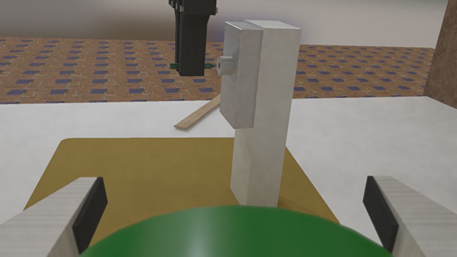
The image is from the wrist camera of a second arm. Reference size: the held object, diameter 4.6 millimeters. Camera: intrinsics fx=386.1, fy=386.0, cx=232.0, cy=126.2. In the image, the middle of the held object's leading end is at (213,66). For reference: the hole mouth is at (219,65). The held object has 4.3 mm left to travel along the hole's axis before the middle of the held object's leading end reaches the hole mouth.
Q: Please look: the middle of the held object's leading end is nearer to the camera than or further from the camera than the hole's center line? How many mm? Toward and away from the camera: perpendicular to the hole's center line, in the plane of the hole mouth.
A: Hard to tell from this view: probably between 2 mm nearer and 10 mm further. A closer look or another angle would help.

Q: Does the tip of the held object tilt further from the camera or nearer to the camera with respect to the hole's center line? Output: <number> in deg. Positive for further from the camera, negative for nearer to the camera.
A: 0
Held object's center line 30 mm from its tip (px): (176,66)
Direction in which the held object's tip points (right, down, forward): [0.95, -0.05, 0.32]
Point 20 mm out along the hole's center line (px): (194,65)
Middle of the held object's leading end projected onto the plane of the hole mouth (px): (219,66)
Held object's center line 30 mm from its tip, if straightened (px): (176,66)
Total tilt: 0°
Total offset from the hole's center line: 0 mm
